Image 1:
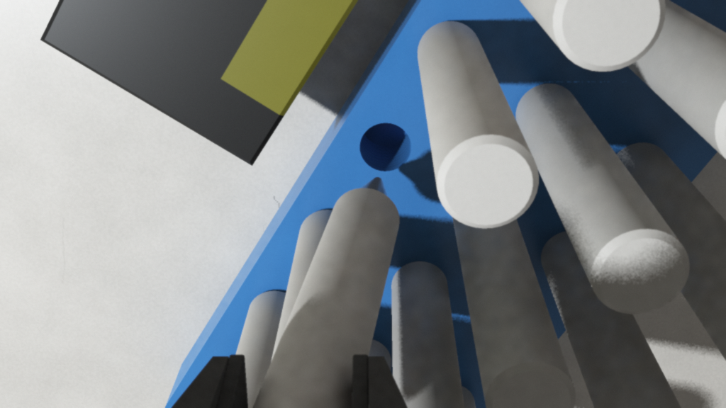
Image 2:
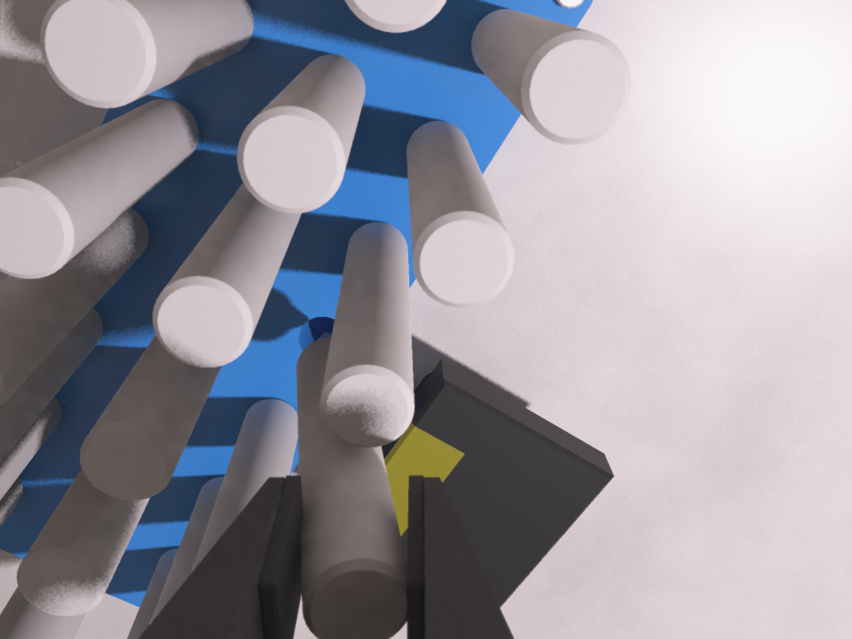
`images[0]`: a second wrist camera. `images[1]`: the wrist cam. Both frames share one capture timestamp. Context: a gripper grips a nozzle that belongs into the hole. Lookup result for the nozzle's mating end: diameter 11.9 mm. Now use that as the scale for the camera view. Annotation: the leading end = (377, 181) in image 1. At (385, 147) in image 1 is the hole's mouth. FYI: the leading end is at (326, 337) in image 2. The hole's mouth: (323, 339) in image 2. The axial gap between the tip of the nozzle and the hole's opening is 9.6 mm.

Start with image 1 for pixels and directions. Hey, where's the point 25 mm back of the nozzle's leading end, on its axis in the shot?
(361, 232)

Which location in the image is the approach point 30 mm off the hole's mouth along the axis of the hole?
(385, 197)

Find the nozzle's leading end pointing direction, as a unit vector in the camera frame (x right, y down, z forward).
[0.15, -0.44, 0.88]

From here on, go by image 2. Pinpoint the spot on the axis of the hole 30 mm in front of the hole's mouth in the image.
(311, 396)

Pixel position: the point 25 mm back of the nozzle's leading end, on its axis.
(331, 380)

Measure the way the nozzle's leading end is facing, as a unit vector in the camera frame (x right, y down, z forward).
[-0.15, -0.35, 0.92]

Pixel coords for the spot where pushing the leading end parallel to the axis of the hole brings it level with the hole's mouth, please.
(329, 321)

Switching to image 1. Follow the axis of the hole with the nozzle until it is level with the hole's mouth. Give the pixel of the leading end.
(377, 166)

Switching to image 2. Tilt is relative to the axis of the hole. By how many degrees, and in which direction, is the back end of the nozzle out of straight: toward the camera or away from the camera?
4.0°, toward the camera

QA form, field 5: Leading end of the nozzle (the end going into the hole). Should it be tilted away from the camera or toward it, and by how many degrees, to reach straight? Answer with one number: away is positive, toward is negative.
-4.0°

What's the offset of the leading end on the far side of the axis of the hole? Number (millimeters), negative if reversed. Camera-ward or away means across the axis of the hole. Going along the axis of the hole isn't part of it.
-5.2

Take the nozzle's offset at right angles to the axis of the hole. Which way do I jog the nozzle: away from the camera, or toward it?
away

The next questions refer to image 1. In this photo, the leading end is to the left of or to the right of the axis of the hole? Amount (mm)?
1.8 mm left
